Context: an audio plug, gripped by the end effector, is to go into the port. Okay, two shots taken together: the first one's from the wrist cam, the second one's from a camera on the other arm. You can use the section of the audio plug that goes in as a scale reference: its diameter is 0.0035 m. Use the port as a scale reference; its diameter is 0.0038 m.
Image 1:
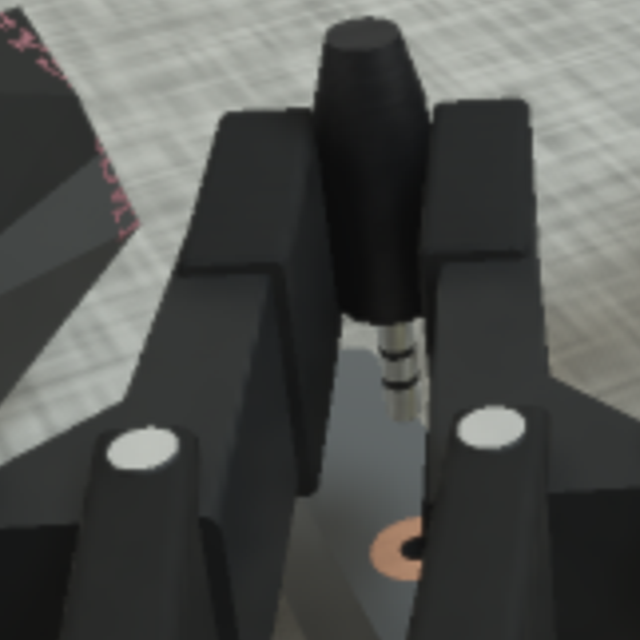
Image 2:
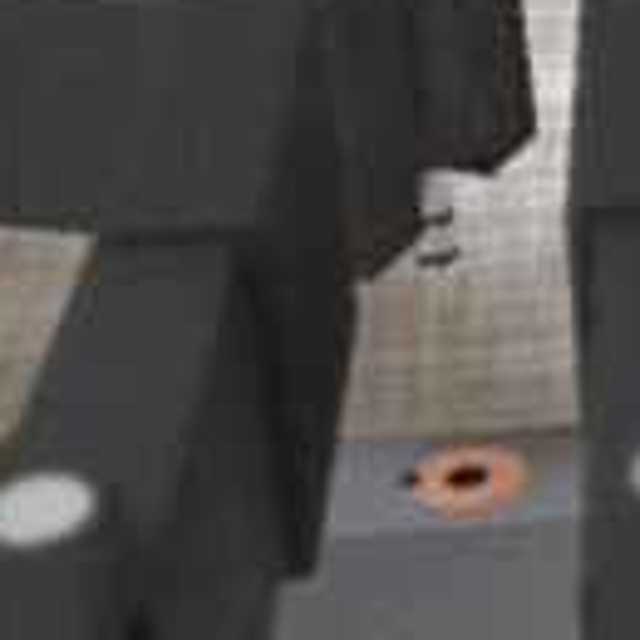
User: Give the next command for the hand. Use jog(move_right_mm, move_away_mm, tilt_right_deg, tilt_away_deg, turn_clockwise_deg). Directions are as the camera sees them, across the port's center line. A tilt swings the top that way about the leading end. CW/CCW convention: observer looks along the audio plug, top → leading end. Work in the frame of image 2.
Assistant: jog(0.0, 0.0, 0, 0, 0)
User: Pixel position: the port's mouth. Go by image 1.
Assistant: (418, 548)
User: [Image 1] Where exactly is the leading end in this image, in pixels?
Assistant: (404, 415)
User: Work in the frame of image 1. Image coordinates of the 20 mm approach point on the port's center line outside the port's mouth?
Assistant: (401, 386)
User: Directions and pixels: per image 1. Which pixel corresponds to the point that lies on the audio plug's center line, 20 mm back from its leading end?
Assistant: (385, 240)
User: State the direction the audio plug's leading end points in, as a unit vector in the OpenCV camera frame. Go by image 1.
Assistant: [0.00, 0.88, 0.48]
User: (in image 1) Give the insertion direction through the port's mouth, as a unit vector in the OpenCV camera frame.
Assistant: [0.00, 0.88, 0.47]
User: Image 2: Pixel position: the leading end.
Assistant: (444, 302)
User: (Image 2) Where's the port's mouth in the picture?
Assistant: (467, 477)
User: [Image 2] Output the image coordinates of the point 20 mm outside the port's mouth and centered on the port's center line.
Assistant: (439, 265)
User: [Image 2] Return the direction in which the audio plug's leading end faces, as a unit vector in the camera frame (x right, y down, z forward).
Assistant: [0.05, 0.93, 0.37]
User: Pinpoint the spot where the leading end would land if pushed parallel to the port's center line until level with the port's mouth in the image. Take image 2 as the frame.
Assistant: (467, 477)
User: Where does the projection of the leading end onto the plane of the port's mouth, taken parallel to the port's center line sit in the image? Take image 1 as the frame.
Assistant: (418, 548)
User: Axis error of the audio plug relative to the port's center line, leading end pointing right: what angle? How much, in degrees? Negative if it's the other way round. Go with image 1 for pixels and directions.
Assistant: 0
